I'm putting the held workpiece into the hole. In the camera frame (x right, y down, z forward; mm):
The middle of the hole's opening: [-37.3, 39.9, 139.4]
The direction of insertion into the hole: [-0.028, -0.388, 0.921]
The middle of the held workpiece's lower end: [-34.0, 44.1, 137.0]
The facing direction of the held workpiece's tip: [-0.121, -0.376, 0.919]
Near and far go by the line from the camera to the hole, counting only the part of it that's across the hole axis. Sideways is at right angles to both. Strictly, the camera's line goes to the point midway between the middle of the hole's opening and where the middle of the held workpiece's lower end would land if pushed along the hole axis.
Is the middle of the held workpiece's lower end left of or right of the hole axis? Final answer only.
right
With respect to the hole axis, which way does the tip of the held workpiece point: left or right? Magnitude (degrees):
left, 4.8 degrees
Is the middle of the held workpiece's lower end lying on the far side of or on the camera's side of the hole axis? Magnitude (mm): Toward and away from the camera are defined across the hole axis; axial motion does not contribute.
far side, 2 mm
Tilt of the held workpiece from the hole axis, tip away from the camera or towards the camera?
away
